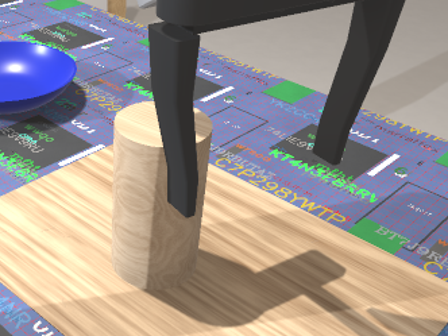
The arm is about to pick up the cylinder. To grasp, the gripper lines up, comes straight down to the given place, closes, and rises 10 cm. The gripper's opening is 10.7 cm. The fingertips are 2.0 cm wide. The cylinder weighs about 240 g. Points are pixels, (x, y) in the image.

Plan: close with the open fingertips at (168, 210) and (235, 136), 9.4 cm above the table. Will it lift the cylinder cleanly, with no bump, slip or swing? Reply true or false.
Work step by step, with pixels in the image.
Way in: clear.
The fingers overlap it by 2.5 cm from their tips.
They meet a corner or a slope.
That's too steep for friction to hold.
Answer: false
